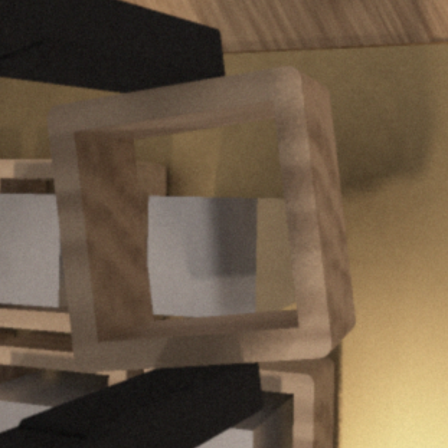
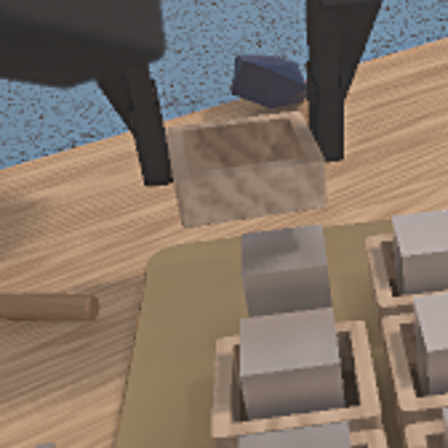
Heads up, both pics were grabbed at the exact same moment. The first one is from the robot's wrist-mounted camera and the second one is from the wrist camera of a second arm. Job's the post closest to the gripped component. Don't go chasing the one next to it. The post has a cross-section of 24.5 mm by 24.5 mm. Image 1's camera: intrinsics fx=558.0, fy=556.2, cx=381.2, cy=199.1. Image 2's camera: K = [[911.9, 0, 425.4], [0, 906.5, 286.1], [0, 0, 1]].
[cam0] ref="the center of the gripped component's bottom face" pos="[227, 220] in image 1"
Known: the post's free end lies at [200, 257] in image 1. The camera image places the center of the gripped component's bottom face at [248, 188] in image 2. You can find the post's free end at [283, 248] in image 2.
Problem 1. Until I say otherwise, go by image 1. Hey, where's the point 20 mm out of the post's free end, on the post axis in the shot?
[136, 268]
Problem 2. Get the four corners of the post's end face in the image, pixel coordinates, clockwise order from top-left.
[148, 196], [257, 198], [255, 321], [146, 313]
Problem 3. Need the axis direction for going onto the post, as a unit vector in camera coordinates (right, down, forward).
[0.23, 0.01, 0.97]
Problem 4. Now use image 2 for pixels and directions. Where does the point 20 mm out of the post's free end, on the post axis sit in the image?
[274, 189]
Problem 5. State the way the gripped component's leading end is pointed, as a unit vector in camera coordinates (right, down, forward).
[0.02, 0.85, 0.52]
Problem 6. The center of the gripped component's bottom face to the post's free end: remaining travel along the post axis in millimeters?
14.4 mm
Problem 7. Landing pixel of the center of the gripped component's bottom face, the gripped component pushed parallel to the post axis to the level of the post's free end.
[255, 229]
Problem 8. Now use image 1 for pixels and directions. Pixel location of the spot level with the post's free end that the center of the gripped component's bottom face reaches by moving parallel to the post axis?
[263, 218]
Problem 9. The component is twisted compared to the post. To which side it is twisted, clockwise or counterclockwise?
Counterclockwise
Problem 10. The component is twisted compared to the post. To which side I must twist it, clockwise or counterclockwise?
Clockwise
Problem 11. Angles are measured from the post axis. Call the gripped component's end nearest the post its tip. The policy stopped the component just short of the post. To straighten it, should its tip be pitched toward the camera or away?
Its tip should be pitched toward the camera.
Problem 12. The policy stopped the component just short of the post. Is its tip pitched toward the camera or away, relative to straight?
Its tip is pitched away from the camera.
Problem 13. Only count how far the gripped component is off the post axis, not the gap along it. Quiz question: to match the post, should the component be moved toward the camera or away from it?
Away from it
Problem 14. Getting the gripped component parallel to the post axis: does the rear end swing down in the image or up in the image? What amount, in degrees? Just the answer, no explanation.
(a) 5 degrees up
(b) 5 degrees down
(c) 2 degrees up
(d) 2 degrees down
c
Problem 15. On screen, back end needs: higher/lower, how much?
Higher, 2°
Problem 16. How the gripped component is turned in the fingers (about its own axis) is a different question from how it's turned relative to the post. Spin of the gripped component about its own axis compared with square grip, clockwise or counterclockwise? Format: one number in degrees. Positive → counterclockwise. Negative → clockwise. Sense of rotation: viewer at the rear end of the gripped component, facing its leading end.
0
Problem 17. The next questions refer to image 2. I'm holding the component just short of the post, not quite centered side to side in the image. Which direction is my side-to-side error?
Leftward.
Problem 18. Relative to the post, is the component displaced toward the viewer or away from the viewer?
Away from the viewer
